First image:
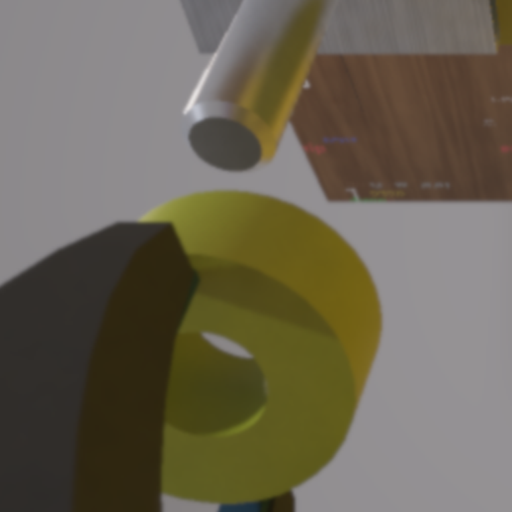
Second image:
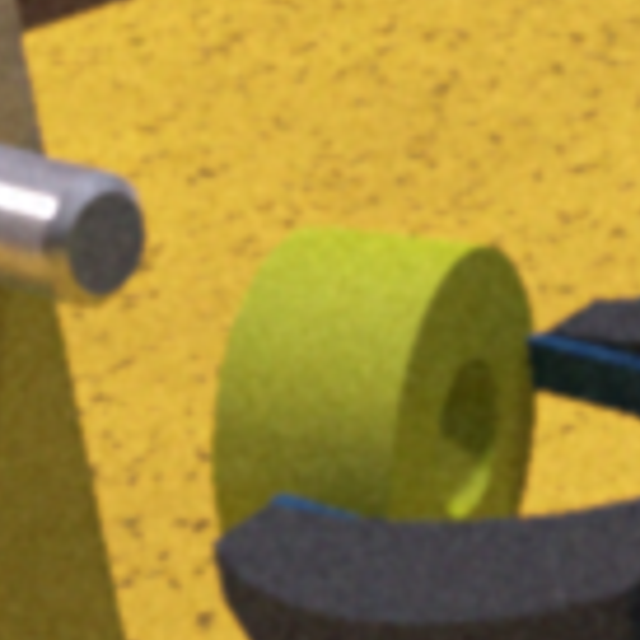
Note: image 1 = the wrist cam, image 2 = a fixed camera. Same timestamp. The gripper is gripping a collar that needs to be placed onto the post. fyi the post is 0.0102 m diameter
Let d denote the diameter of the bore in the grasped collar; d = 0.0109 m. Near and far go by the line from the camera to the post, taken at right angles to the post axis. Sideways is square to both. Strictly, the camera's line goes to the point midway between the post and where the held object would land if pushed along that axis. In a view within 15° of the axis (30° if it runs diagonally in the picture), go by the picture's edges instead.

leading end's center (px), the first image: (247, 310)
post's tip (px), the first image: (225, 145)
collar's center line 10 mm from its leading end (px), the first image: (214, 367)
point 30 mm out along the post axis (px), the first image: (125, 361)
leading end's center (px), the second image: (294, 413)
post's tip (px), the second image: (107, 243)
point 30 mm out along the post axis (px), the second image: (417, 322)
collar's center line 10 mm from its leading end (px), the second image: (428, 431)
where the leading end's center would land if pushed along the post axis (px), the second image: (88, 353)
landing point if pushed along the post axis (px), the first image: (300, 170)
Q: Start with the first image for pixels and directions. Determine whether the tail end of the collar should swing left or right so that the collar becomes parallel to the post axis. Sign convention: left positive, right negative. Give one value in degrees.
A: -6
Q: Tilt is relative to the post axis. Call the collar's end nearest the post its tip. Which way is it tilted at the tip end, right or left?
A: right
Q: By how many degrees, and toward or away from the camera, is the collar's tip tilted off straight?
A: 17 degrees, away from the camera.
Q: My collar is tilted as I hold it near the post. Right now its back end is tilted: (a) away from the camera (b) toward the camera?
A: b
